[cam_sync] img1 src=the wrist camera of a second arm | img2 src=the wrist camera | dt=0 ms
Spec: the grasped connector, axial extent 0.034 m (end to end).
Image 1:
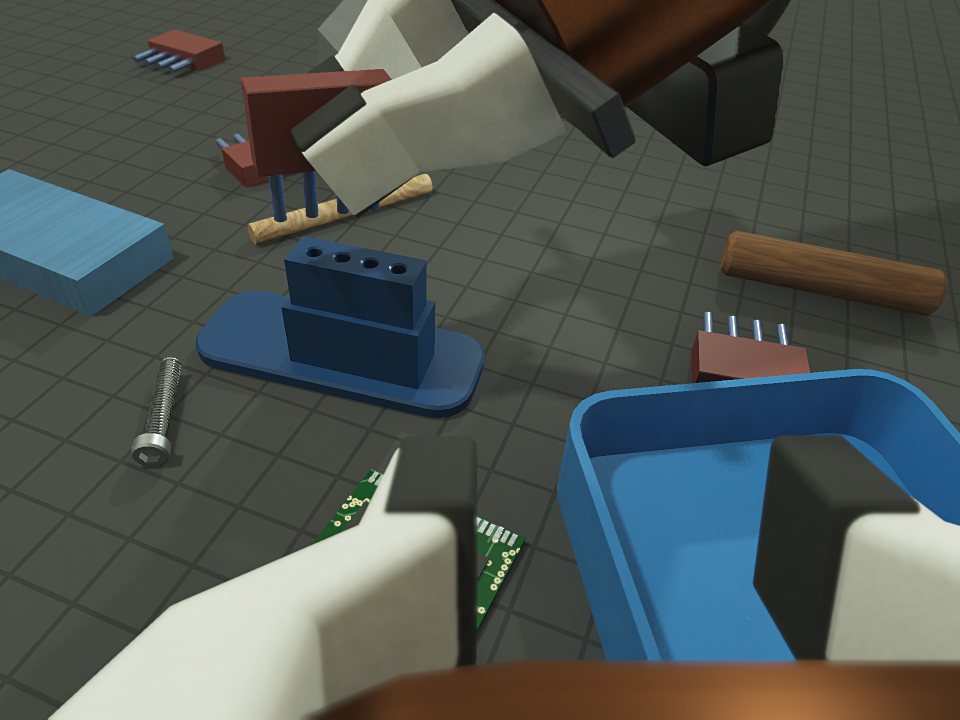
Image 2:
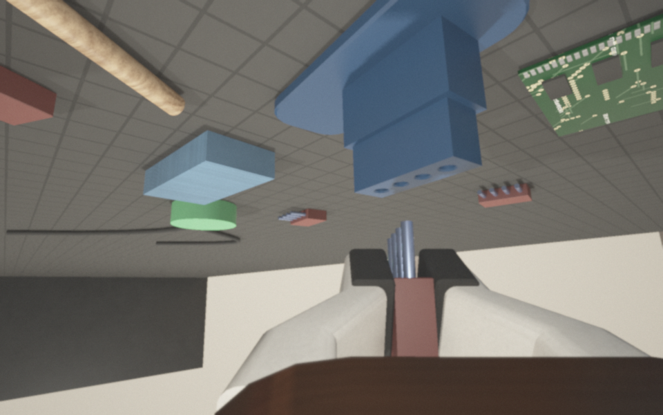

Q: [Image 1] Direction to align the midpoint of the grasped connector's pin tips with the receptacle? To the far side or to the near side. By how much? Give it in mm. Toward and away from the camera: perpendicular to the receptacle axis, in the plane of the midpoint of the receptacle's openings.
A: 2.3 mm to the near side

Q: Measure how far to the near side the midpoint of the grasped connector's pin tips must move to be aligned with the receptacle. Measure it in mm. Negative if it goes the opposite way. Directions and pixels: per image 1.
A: 2.3

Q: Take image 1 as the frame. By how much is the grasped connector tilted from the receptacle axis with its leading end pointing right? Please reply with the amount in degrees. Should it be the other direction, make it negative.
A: -2

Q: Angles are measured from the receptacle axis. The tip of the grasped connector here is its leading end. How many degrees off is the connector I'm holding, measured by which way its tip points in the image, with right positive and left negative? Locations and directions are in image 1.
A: -2°

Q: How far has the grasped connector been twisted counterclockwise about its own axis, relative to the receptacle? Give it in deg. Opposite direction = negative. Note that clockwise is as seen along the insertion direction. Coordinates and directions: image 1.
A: 36

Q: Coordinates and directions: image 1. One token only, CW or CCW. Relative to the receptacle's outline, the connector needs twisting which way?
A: CW

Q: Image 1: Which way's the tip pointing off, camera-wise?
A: Toward the camera.

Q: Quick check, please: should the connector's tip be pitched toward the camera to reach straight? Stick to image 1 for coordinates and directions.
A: No

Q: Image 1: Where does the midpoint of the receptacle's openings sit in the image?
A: [355, 259]

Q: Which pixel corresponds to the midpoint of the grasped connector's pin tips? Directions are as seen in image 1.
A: [328, 213]

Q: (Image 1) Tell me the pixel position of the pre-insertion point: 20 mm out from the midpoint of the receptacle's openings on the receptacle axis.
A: [350, 193]

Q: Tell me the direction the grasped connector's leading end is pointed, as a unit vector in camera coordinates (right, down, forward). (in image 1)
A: [-0.08, 0.75, 0.65]

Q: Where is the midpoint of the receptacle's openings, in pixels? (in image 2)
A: [411, 180]

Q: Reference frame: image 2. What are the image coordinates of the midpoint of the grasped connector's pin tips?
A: [398, 231]

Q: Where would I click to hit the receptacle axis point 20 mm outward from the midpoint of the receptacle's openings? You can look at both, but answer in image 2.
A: [416, 252]

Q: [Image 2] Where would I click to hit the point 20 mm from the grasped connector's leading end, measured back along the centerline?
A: [401, 303]

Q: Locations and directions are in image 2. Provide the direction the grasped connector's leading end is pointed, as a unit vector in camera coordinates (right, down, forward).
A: [0.00, -0.97, 0.25]

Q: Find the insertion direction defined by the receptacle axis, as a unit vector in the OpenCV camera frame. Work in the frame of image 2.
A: [-0.02, -0.98, 0.22]

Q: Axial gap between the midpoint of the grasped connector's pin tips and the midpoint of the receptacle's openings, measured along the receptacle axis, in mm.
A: 13.4 mm

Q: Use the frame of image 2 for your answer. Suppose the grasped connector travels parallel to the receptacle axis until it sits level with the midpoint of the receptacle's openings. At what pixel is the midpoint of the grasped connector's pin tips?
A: [395, 186]

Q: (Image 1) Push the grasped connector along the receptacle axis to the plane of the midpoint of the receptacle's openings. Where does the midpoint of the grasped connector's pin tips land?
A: [332, 256]
